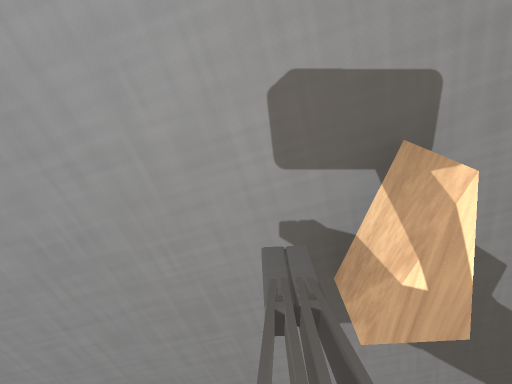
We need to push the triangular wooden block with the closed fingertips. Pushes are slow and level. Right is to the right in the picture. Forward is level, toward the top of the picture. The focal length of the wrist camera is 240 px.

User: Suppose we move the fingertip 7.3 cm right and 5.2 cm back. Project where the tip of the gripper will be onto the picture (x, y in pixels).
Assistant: [425, 335]

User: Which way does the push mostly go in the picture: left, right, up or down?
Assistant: right

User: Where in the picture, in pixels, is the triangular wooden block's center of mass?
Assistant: [403, 264]

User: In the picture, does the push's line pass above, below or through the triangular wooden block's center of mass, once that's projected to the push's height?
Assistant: Below it

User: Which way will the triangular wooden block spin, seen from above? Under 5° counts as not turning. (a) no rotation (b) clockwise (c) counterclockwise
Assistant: c

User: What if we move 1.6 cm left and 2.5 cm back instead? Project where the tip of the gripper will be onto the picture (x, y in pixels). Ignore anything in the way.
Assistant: [246, 300]

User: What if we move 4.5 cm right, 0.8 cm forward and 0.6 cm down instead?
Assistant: [392, 230]
